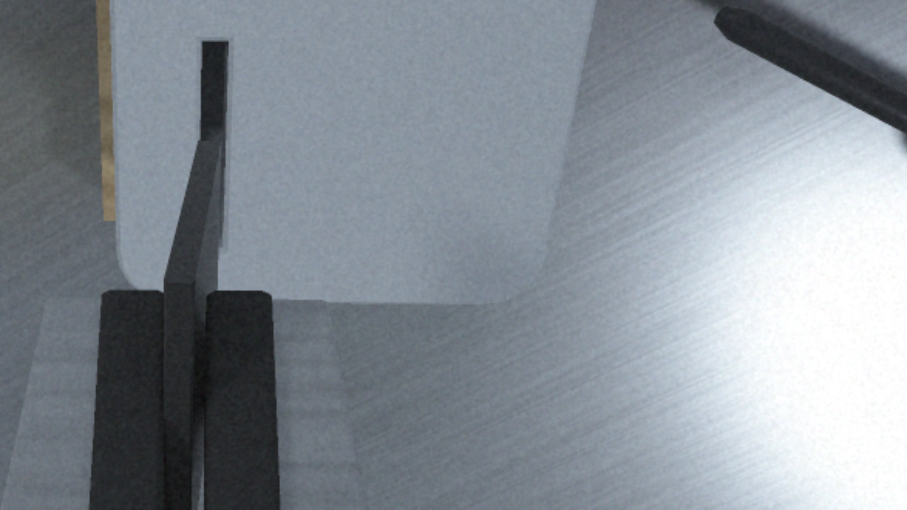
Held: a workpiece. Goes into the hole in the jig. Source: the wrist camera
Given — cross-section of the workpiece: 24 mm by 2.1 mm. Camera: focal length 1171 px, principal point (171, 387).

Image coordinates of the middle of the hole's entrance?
(212, 151)

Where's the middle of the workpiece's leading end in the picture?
(207, 262)

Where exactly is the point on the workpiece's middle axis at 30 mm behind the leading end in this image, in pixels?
(180, 419)

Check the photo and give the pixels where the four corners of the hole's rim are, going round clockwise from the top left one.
(201, 42), (228, 42), (223, 249), (198, 249)

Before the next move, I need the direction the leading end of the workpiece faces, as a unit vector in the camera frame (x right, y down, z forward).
[0.09, -0.48, 0.87]

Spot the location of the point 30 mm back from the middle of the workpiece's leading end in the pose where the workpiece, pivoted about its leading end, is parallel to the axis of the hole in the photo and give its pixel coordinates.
(211, 448)

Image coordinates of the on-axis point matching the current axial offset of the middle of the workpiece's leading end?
(216, 254)

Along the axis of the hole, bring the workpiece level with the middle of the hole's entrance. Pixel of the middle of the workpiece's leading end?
(205, 158)

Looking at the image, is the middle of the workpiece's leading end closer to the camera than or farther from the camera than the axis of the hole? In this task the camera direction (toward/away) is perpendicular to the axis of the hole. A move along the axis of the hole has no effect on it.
farther

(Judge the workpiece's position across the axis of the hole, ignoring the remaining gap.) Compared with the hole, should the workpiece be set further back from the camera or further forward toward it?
Further forward

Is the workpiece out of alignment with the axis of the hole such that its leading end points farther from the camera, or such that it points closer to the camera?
farther

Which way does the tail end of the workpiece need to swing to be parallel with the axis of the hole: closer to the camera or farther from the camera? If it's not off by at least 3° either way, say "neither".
farther

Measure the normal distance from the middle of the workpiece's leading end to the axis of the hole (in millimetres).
1.2 mm
